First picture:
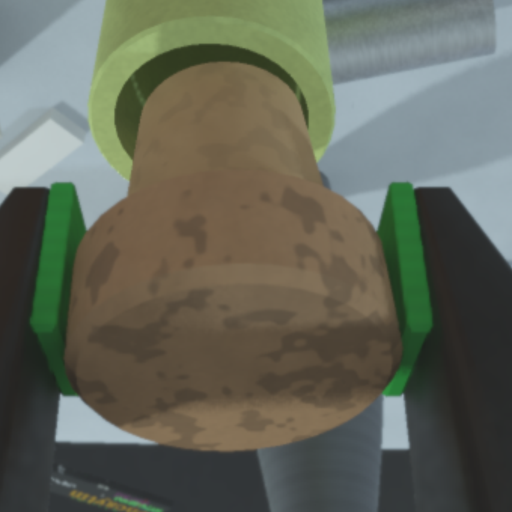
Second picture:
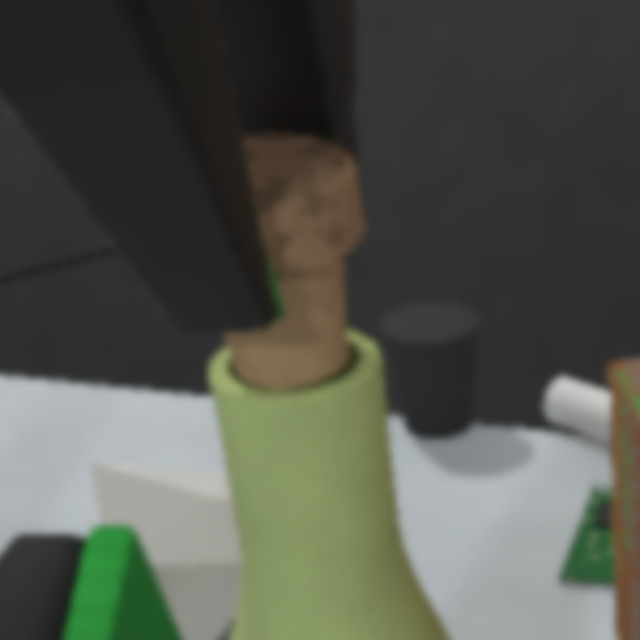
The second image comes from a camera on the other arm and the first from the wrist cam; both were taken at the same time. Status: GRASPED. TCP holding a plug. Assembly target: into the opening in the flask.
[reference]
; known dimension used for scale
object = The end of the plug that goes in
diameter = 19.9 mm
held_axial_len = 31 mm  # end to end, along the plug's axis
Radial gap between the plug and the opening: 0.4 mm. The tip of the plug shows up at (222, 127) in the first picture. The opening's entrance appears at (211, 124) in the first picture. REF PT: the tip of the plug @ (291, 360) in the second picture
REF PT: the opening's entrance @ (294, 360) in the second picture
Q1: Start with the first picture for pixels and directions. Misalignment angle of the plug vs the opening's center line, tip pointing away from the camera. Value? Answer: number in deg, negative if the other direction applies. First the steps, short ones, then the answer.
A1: Tip at (222, 127)
30 mm back along its center line: (234, 371)
If it were straight, that would be at (219, 369)
The difference has a component of 2.6 px farther from the camera
At about 6.56 px/mm, that's 2.6 / 6.56 = 0.4 mm
Its back end leans asin(0.4 / 30) = 1° that way, so its tip points closer to the camera
So: -1
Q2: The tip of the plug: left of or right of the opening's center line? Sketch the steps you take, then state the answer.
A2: Tip at (222, 127), opening at (211, 124)
Gap along the axis ≈ 0.5 mm
Pushed straight in, it lands at (222, 124)
Its miss has a component of 10.2 px right
Scale that way ≈ 9.4 px/mm
Offset = 10.2 / 9.4 = 1.1 mm
So: right
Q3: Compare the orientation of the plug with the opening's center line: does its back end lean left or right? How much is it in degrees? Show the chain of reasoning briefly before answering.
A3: Tip at (222, 127)
30 mm back along its center line: (234, 371)
If it were straight, that would be at (219, 369)
The difference has a component of 15.4 px right
At about 12.11 px/mm, that's 15.4 / 12.11 = 1.3 mm
Its back end leans asin(1.3 / 30) = 2° that way, so its tip points left
So: right, 2°
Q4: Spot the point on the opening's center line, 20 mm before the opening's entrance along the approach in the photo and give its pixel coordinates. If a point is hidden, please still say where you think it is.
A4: (208, 270)
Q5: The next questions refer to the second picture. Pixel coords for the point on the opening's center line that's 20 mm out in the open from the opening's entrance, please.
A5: (276, 237)
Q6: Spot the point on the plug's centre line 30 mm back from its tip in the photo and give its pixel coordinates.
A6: (257, 173)
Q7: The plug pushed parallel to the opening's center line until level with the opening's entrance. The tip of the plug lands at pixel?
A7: (292, 363)
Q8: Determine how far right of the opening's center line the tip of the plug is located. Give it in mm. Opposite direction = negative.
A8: -0.4
